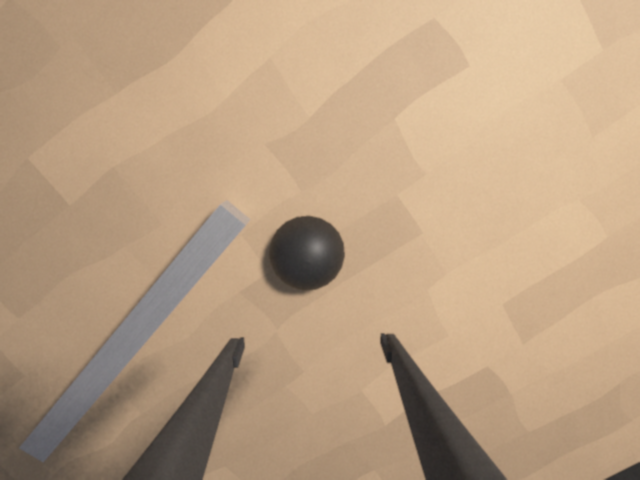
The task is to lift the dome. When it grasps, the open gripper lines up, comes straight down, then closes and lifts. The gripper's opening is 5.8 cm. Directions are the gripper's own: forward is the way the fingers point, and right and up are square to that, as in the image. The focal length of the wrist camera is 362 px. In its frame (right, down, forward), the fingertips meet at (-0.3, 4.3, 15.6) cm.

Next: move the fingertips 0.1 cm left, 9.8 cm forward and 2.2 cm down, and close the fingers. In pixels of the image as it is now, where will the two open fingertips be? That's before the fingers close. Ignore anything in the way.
(270, 295) and (352, 293)

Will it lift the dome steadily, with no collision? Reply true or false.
false

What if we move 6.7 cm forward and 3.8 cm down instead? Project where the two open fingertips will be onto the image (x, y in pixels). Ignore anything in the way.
(268, 338) and (359, 335)

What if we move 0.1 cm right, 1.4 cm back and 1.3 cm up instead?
(239, 331) and (391, 327)

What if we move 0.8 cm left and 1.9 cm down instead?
(230, 380) and (361, 376)

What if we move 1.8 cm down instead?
(248, 378) and (379, 374)
